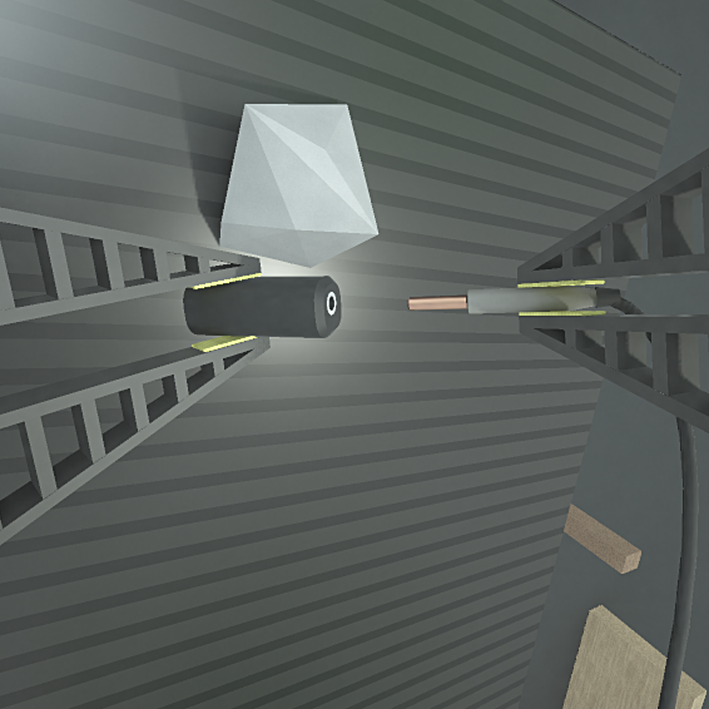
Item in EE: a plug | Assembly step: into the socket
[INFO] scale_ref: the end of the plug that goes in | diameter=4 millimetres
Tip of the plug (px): (408, 303)
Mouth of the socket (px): (331, 303)
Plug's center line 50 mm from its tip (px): (586, 297)
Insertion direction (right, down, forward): [-0.96, 0.00, 0.28]
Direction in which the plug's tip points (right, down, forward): [-0.97, 0.04, 0.26]
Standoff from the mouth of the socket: 0.0234 m
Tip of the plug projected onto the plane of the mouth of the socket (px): (335, 303)
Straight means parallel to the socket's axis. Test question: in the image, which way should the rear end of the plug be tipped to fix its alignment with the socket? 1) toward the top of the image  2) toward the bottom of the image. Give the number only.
2
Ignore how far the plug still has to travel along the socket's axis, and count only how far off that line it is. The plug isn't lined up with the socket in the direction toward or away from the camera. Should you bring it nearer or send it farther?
Nearer
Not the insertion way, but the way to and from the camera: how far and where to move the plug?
3.1 mm closer to the camera
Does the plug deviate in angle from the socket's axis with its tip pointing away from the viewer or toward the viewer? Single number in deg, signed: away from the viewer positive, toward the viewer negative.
-1.3
